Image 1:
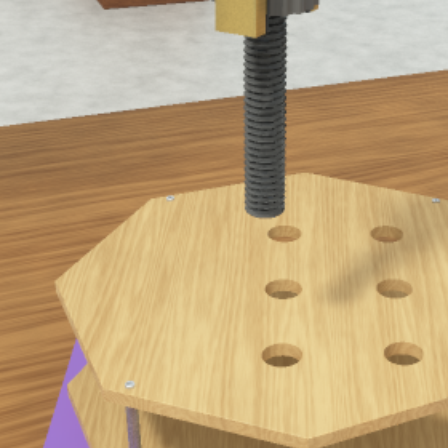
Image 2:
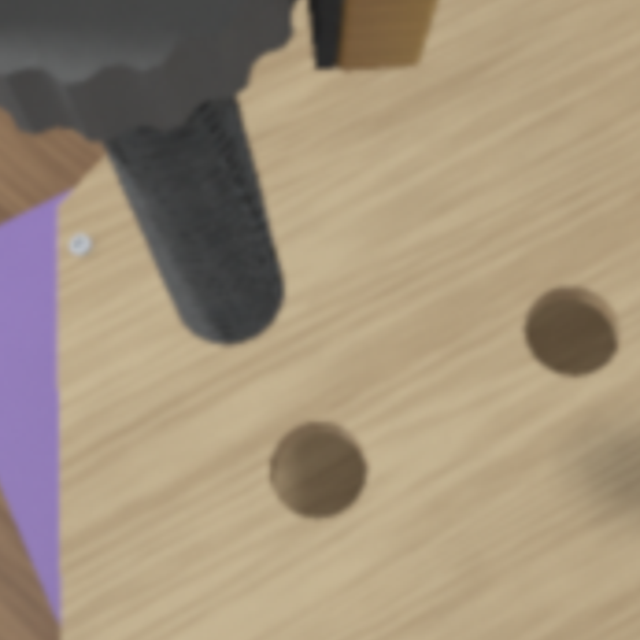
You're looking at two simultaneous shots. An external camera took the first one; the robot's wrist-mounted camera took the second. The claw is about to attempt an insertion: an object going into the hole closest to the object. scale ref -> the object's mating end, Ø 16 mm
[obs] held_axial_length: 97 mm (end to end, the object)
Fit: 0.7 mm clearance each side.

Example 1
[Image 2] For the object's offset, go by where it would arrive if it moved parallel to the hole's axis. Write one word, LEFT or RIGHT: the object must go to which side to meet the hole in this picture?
RIGHT
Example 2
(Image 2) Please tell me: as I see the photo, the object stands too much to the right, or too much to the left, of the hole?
Too much to the left
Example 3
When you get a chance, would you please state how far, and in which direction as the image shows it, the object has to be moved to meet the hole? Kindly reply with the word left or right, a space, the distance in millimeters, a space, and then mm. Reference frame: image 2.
right 5 mm
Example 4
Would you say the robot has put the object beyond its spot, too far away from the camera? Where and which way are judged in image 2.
Yes
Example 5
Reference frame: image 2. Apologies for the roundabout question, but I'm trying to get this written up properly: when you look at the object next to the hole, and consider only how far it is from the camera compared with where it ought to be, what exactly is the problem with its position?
It's too far from the camera
